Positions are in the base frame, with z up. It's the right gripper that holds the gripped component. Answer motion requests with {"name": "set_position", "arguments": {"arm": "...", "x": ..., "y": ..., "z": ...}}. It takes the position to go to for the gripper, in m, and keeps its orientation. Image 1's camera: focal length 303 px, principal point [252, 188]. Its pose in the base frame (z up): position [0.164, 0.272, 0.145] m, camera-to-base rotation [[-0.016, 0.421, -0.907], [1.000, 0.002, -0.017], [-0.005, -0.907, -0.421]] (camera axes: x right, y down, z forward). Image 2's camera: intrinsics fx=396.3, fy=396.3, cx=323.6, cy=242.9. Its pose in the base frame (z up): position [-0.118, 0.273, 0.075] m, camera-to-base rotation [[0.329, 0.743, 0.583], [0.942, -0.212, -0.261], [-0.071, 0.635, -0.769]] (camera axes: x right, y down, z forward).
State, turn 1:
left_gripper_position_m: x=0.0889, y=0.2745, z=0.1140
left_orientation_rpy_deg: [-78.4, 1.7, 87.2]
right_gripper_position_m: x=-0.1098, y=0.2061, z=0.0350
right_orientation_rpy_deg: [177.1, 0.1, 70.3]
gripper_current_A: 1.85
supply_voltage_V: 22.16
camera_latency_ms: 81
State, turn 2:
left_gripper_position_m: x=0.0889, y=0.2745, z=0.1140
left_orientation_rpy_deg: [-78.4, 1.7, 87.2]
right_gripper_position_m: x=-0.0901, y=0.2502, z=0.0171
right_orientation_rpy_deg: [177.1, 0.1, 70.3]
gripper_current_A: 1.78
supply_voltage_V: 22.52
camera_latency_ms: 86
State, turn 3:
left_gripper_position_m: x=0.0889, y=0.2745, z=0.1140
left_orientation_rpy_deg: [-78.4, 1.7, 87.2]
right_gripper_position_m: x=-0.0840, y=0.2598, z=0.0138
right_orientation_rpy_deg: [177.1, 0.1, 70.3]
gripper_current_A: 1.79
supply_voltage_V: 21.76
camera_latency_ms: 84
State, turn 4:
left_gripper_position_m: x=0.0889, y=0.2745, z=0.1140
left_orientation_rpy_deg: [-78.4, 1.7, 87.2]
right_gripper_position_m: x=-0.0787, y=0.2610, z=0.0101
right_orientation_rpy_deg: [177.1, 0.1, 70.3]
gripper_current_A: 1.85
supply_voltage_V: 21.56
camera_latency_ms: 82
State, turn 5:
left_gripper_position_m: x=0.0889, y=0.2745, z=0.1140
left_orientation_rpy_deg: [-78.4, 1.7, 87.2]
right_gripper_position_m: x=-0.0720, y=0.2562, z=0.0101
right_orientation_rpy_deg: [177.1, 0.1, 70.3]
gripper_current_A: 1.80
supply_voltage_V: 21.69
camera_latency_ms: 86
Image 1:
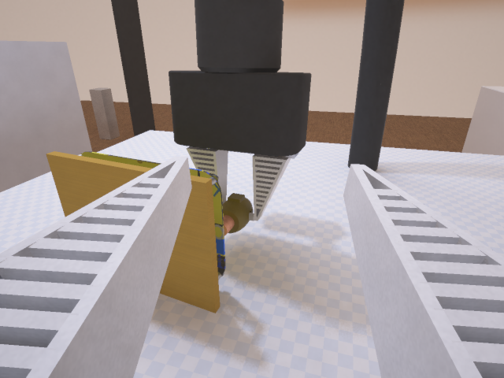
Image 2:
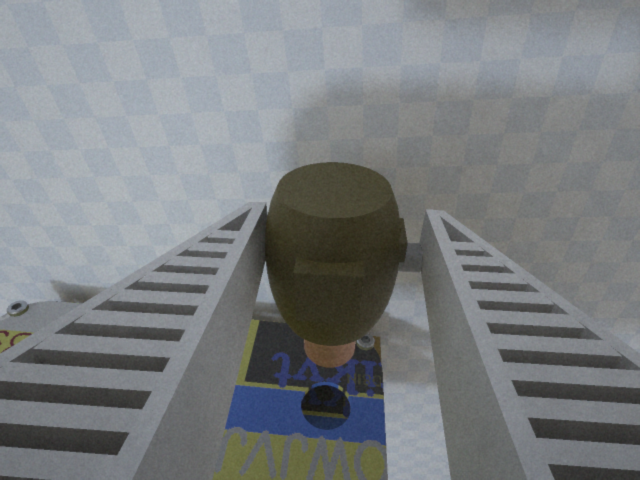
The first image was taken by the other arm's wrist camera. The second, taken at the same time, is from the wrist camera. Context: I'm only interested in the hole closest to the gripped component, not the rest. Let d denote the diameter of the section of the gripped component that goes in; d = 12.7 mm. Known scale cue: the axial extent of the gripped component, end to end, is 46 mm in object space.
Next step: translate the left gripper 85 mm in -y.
{"name": "set_position", "arguments": {"arm": "left", "x": 0.0889, "y": 0.1895, "z": 0.1140}}
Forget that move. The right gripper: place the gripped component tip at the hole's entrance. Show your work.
Now at x=-0.0720, y=0.2562, z=0.0101
Move by x=0.0227, y=-0.0086, z=0.0022
x: -0.0720 + 0.0227 = -0.0493
y: 0.2562 - 0.0086 = 0.2476
z: 0.0101 + 0.0022 = 0.0123
Answer: {"name": "set_position", "arguments": {"arm": "right", "x": -0.0493, "y": 0.2476, "z": 0.0123}}
